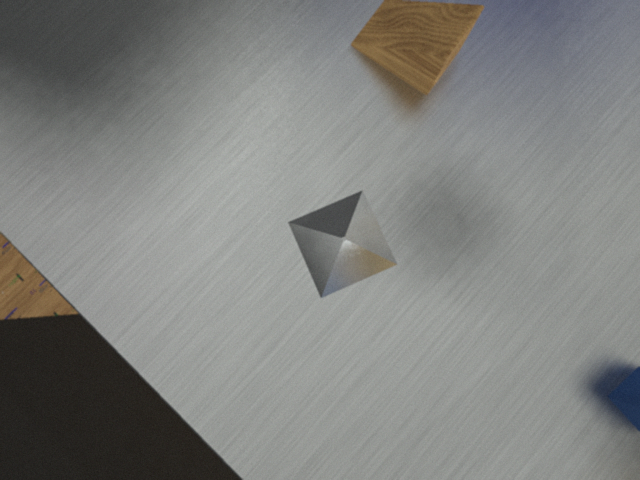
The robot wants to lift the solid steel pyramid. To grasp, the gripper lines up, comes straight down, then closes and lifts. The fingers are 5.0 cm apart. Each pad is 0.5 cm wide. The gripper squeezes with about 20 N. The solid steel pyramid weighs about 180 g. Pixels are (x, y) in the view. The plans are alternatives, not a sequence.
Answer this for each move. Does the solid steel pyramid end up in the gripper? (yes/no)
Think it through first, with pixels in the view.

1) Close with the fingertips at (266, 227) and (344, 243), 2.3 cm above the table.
Way in: clear.
Between the pads: nothing. They close 0.3 cm short of it.
Answer: no

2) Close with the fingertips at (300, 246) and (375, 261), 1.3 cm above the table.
Way in: clear.
The fingers overlap it by 0.4 cm from their tips.
They meet a corner or a slope.
That's too steep for friction to hold.
Answer: no
